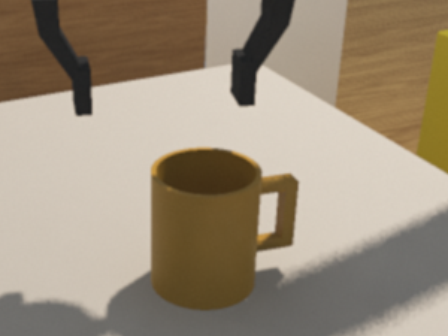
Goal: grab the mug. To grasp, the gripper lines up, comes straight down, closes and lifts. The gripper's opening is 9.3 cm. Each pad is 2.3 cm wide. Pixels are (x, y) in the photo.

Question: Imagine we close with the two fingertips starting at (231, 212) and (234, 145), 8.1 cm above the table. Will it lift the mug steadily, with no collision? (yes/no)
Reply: yes
